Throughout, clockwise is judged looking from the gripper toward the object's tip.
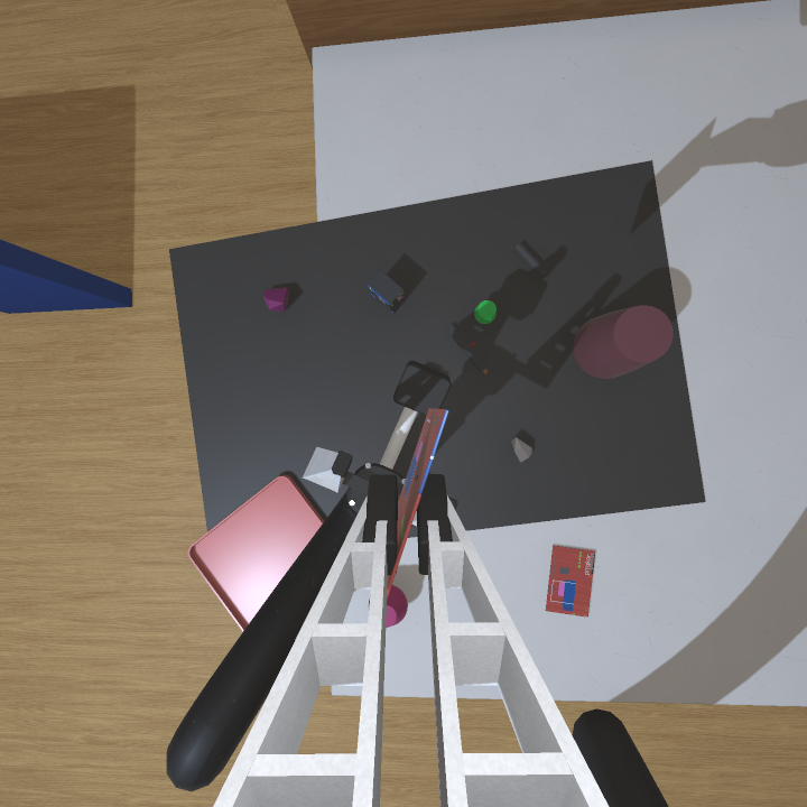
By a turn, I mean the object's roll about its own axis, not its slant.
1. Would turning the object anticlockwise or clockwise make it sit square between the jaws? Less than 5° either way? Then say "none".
anticlockwise

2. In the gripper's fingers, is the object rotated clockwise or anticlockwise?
clockwise

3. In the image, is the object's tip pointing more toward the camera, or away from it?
away
